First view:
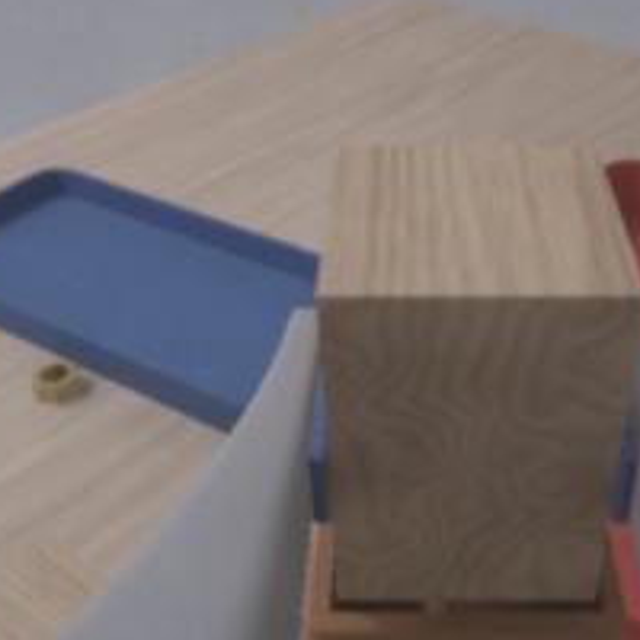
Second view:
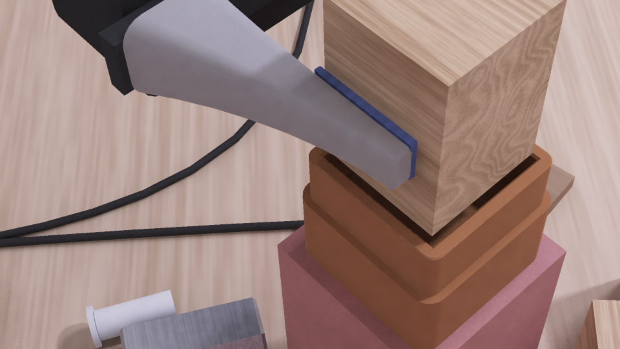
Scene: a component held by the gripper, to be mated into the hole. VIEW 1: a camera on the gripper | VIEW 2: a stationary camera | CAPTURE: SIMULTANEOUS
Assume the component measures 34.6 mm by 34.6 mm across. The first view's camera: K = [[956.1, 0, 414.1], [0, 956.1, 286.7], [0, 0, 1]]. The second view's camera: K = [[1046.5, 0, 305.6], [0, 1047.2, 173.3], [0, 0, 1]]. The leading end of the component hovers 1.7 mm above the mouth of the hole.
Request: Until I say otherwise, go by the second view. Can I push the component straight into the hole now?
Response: Yes. It's lined up and straight, so slide it straight in.
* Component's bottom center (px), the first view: x=461, y=501
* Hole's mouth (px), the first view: x=461, y=507
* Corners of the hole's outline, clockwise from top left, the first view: x=348, y=424, x=566, y=424, x=601, y=609, x=333, y=609
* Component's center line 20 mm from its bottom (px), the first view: x=465, y=400
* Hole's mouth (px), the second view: x=429, y=156
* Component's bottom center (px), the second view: x=429, y=151
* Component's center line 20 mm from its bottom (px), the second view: x=434, y=95
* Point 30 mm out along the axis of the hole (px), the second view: x=438, y=71
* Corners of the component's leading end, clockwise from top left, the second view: x=326, y=149, x=427, y=75, x=532, y=152, x=431, y=236
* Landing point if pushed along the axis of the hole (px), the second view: x=428, y=155
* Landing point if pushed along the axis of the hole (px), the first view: x=460, y=509
